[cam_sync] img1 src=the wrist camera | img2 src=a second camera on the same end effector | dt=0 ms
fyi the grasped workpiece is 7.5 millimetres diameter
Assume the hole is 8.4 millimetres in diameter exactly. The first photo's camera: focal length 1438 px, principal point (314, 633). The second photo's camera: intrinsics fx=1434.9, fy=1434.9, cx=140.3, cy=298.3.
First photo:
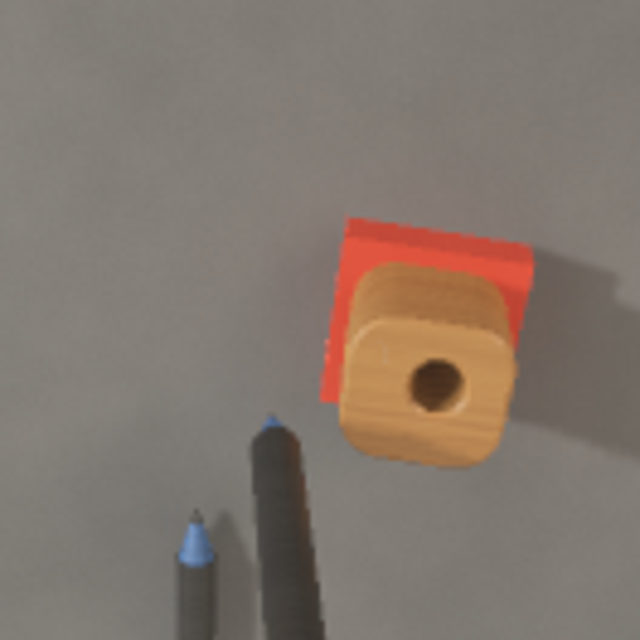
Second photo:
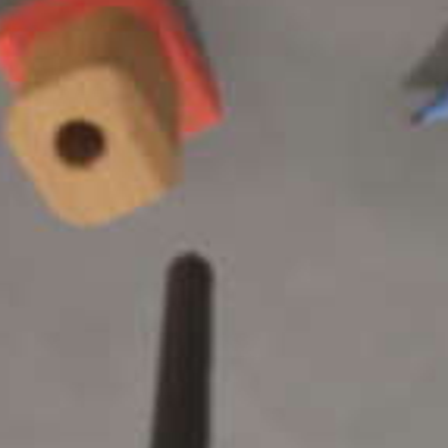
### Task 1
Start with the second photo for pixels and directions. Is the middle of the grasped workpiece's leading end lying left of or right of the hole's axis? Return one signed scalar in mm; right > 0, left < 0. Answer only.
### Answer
+20
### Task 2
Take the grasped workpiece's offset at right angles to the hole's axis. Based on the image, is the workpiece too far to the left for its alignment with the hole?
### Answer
No
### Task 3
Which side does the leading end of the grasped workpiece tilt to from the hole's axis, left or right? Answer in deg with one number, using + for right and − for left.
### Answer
+1
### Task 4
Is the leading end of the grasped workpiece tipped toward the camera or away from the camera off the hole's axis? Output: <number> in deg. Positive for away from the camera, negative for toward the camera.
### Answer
+9
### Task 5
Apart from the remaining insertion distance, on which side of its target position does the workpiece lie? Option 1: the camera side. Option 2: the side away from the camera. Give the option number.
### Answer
2
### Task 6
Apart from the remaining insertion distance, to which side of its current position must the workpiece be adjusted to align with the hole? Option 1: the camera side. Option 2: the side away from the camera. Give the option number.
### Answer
1
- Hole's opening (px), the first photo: (438, 389)
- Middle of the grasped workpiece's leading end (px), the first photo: (272, 416)
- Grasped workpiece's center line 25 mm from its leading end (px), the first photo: (281, 504)
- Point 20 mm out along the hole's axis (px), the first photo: (441, 446)
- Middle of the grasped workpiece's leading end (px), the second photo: (191, 252)
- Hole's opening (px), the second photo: (79, 144)
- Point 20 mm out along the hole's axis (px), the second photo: (67, 205)
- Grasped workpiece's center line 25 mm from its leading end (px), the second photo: (187, 315)
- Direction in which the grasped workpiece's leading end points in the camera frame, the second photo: [0.05, -0.40, 0.91]
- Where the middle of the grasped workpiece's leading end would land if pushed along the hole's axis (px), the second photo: (191, 244)
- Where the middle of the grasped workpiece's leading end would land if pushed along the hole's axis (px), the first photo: (273, 409)
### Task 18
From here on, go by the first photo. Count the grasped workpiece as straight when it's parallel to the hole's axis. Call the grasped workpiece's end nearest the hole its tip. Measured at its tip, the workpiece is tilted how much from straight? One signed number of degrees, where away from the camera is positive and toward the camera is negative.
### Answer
-5°
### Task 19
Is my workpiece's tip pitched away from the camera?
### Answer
No.
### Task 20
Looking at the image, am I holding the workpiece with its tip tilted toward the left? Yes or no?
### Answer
Yes
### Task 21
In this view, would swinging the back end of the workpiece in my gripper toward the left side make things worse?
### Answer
No
